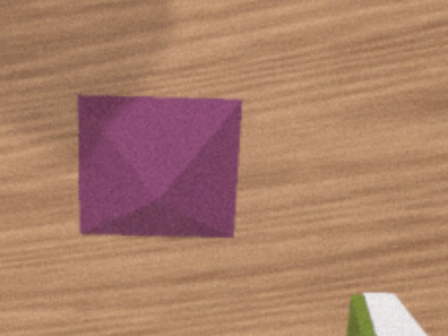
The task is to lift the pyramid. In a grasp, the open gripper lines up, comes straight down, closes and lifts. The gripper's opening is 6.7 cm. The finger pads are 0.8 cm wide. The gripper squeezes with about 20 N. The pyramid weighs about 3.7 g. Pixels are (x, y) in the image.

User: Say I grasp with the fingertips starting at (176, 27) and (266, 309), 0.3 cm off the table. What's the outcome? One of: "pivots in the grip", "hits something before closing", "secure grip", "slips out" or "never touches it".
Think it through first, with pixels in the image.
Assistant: Way in: clear.
The fingers overlap it by 0.4 cm from their tips.
They meet a corner or a slope.
That's too steep for friction to hold.
Answer: slips out
